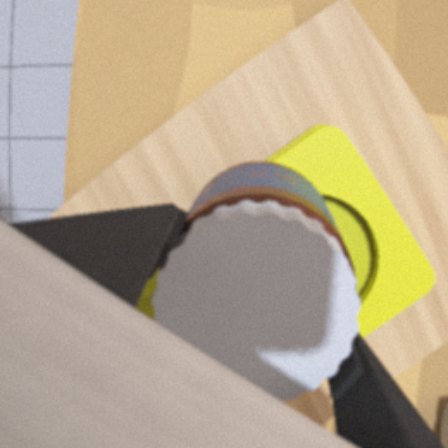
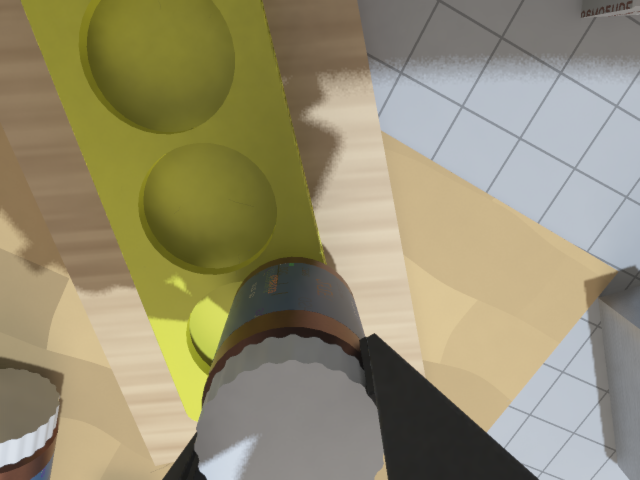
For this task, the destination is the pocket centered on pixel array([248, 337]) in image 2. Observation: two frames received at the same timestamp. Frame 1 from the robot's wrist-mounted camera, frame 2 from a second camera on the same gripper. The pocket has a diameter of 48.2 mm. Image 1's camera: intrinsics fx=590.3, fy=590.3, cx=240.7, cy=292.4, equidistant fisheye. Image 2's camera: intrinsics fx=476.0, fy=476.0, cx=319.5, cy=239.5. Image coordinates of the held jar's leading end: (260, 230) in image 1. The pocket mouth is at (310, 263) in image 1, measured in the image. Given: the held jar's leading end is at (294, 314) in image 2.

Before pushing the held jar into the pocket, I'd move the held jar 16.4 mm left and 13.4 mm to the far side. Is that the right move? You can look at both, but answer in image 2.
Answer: No. Tilt the held jar's rear end 4° to the far side, pivoting on its leading end. Then make that move, and guide it straight in.
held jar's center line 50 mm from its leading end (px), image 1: (257, 279)
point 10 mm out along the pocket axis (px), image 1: (314, 271)
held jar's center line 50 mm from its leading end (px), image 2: (293, 389)
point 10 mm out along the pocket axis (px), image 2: (246, 352)
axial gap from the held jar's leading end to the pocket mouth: 2.6 mm
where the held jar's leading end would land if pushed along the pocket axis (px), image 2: (294, 310)
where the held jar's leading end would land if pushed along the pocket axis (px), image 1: (259, 228)
